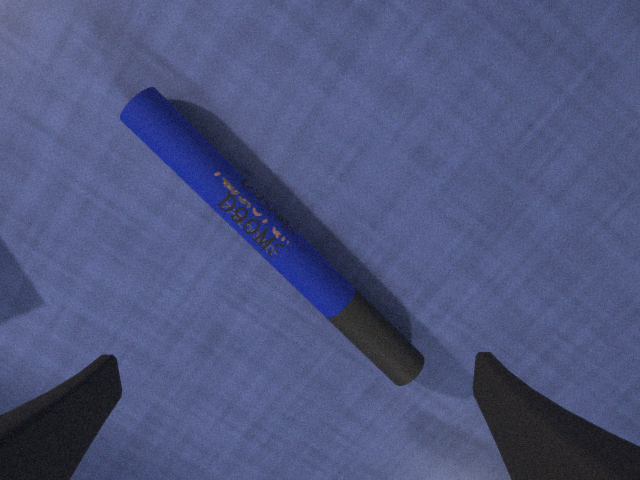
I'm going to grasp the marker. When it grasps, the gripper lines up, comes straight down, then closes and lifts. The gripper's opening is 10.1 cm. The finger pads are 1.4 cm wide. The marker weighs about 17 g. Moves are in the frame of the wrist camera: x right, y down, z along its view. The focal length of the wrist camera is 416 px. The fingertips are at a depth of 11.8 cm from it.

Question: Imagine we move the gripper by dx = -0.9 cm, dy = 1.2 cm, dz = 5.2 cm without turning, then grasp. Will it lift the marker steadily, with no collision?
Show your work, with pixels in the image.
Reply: Open fingertips: (157, 364) and (404, 362)
Their height above the table: 0.6 cm
Way in: a finger hits the marker at (409, 378).
Answer: No.
